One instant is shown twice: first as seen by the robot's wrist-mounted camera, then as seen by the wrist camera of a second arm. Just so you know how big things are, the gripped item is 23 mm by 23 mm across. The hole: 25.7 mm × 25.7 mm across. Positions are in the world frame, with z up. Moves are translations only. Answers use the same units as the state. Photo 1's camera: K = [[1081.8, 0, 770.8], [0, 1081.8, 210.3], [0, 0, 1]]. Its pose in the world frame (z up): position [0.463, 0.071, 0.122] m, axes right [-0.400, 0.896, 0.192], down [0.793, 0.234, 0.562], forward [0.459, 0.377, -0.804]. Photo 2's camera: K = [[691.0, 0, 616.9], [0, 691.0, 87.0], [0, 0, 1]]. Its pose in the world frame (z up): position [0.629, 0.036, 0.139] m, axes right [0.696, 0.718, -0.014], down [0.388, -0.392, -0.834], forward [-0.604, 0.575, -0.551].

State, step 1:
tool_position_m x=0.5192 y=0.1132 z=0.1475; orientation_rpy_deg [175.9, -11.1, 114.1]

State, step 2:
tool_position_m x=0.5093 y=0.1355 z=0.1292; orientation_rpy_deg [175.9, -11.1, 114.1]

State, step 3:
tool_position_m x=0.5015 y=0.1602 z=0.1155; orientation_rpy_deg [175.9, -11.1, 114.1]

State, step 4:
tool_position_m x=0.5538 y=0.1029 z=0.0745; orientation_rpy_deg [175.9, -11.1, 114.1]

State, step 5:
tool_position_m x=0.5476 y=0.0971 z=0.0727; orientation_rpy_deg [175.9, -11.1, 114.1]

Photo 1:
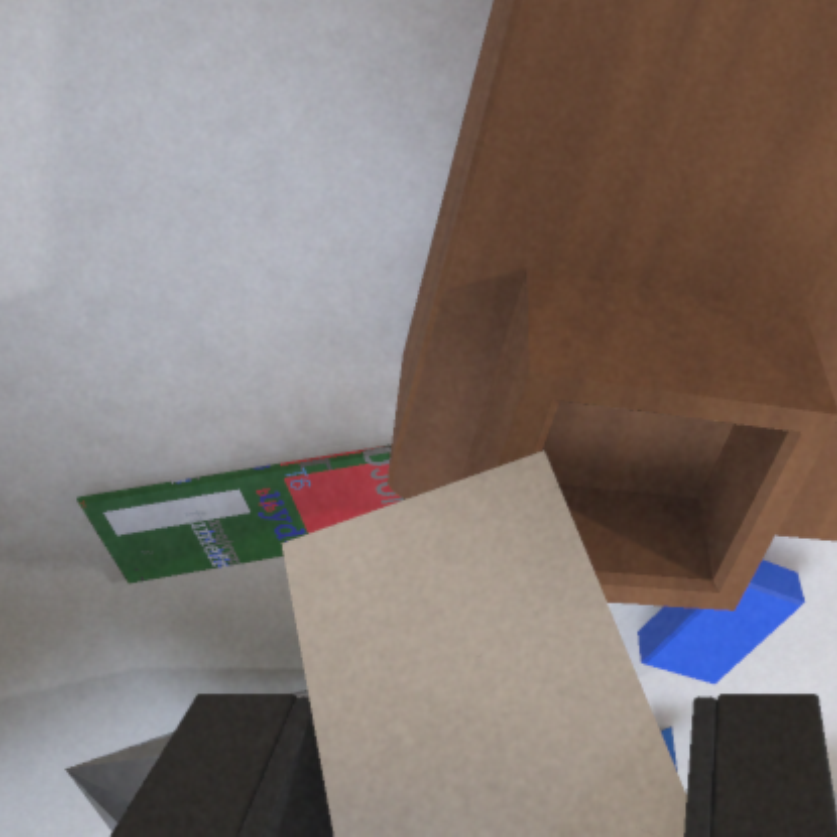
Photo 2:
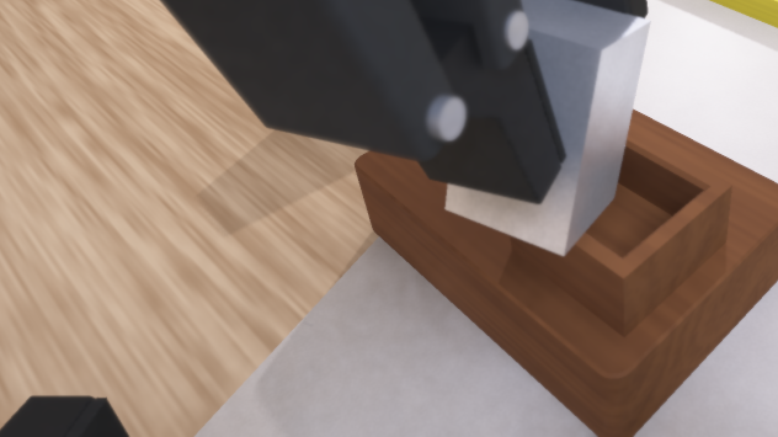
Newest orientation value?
[175.9, -11.1, 114.1]
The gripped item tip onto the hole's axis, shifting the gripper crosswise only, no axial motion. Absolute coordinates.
x=0.5471 y=0.1189 z=0.0727
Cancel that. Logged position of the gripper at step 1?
x=0.5192 y=0.1132 z=0.1475
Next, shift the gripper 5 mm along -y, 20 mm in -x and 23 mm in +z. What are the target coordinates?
x=0.5276 y=0.0921 z=0.0957
